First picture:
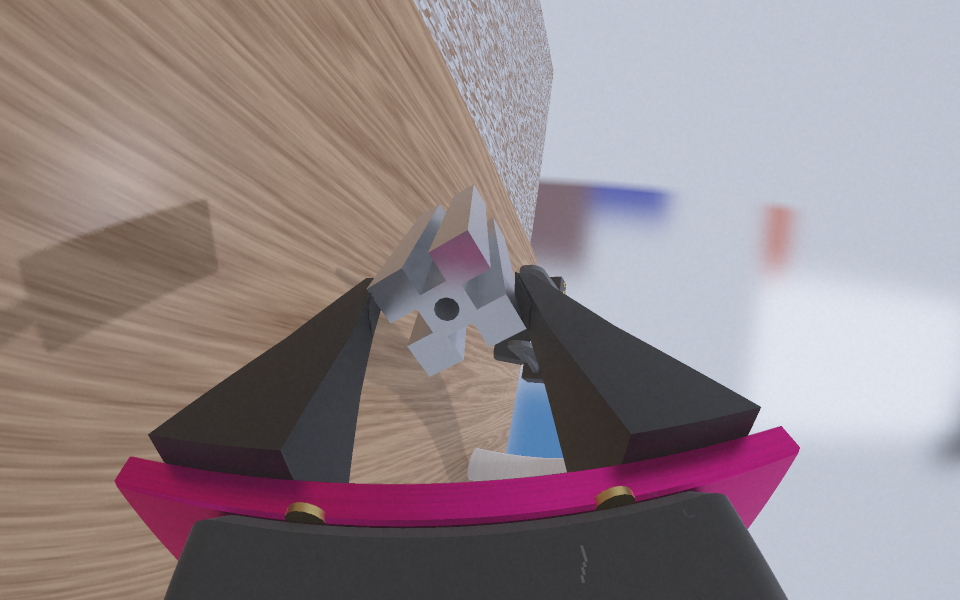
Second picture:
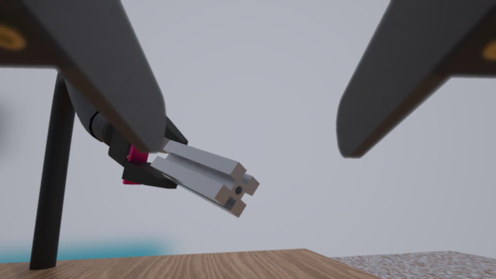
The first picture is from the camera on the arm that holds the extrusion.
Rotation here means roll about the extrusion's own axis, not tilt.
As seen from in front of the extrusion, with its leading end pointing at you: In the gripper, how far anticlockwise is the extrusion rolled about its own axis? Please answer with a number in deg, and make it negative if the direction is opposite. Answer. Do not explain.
-29.7

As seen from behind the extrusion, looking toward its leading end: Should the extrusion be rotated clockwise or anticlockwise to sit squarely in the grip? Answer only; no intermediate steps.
Clockwise

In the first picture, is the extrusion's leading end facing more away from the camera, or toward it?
Away
